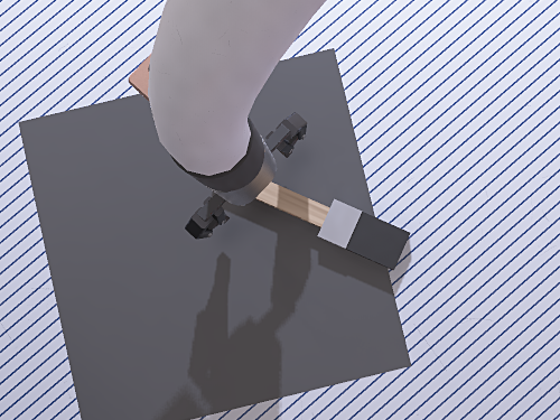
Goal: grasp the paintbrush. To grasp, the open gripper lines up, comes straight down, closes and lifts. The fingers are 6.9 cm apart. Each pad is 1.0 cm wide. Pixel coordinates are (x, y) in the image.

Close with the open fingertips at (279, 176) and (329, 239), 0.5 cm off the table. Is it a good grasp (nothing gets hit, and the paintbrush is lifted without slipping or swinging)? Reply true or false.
false
